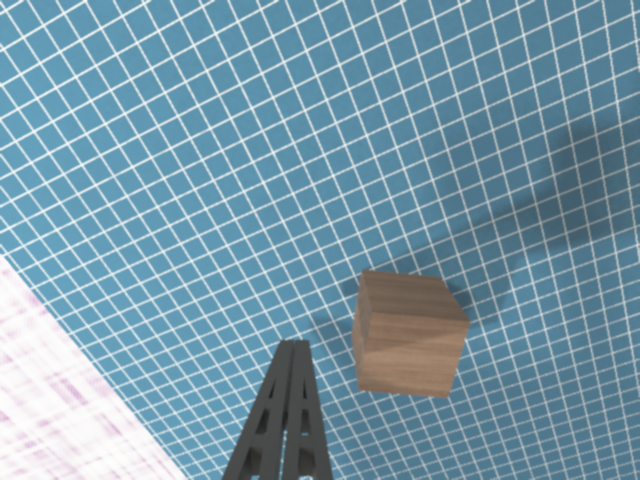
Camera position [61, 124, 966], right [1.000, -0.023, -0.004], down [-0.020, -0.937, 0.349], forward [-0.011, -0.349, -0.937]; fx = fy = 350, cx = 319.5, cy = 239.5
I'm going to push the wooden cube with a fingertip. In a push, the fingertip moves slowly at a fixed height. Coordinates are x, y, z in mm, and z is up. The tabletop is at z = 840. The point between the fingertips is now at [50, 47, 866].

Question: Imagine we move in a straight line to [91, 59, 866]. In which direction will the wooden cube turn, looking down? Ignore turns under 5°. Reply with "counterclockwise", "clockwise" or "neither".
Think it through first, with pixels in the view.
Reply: The push goes from [294, 347] to [418, 315].
In the view, it goes mostly right.
The center of mass is at [401, 329]. Projected to the push's height, it's at [408, 346].
The push's line passes above the center of mass.
Pushing right, above the center of mass, turns it clockwise.
Answer: clockwise

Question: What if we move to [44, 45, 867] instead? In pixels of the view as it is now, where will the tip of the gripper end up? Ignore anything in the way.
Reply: [277, 356]

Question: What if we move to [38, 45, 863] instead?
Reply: [262, 348]
